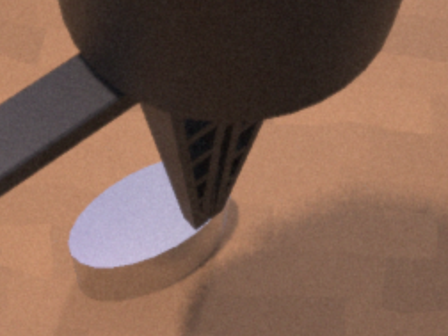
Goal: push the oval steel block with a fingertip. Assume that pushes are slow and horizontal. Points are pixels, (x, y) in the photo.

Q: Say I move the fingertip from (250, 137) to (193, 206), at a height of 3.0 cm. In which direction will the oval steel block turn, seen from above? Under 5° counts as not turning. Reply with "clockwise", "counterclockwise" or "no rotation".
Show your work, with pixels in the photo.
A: In the photo, it goes mostly down.
The center of mass is at (152, 230). Projected to the push's height, it's at (151, 218).
The push's line passes right of the center of mass.
Pushing down, right of the center of mass, turns it clockwise.
Answer: clockwise
